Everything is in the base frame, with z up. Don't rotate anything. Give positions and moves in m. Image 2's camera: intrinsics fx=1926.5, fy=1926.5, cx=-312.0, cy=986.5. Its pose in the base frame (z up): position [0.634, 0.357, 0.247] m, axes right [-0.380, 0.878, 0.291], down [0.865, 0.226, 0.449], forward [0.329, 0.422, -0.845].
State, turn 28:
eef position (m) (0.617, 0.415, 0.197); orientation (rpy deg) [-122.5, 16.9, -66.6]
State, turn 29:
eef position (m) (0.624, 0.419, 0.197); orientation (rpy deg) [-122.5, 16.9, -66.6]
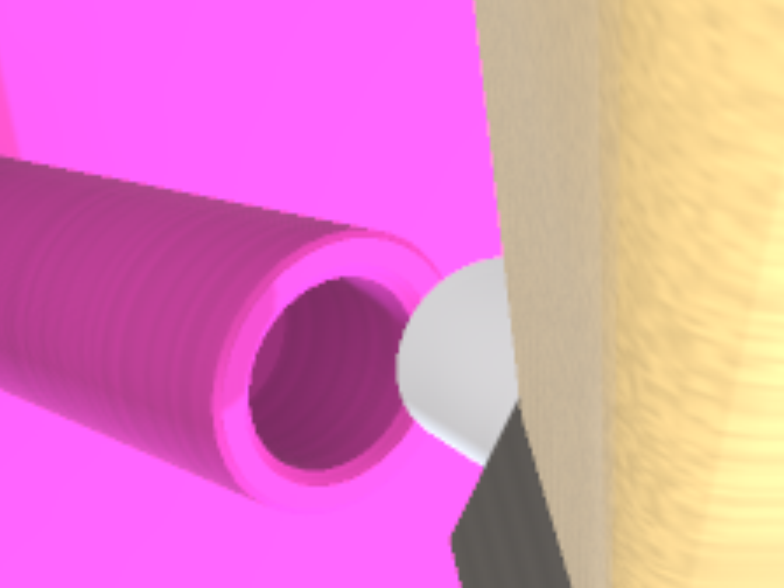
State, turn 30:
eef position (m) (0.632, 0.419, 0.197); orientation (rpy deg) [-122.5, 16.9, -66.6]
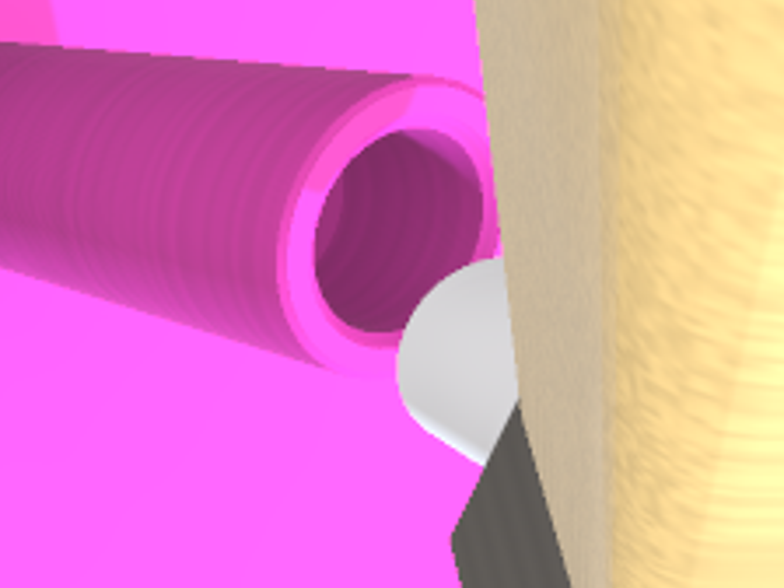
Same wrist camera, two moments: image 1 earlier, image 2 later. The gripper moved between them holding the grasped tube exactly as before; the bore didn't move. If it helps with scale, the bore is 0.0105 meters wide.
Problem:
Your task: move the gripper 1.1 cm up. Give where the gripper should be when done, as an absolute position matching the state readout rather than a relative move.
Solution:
(0.632, 0.419, 0.208)
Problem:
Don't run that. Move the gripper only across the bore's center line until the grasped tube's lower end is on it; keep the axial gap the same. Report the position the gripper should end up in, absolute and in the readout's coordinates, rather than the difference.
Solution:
(0.628, 0.417, 0.197)
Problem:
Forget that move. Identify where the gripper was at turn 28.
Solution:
(0.617, 0.415, 0.197)
